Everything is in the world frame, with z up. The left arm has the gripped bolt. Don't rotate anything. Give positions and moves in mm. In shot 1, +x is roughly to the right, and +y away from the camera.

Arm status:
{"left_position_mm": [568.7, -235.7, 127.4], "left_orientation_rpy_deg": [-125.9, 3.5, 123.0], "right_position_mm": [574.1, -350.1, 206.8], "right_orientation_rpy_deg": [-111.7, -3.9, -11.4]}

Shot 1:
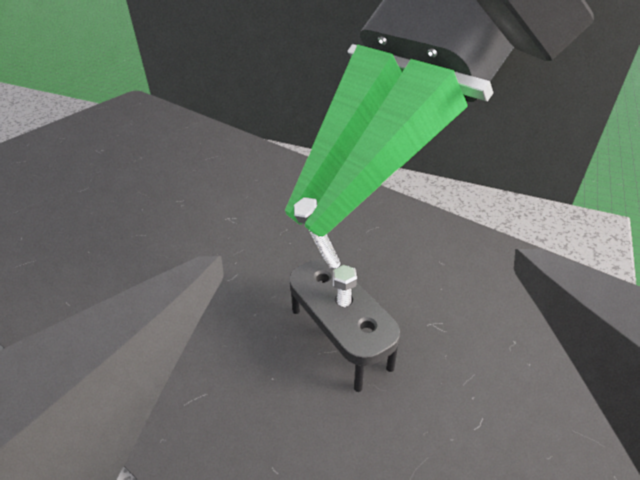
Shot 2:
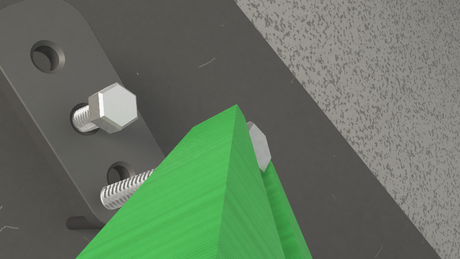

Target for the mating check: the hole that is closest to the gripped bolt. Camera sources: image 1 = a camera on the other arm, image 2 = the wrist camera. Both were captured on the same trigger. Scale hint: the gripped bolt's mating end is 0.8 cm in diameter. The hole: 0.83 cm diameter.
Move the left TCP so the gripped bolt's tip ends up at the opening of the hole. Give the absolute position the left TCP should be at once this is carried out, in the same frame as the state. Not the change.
[560.7, -241.6, 123.6]
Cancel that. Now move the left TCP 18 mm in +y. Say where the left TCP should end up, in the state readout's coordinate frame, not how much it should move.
[568.7, -217.7, 127.4]
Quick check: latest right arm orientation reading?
[-111.7, -3.9, -11.4]
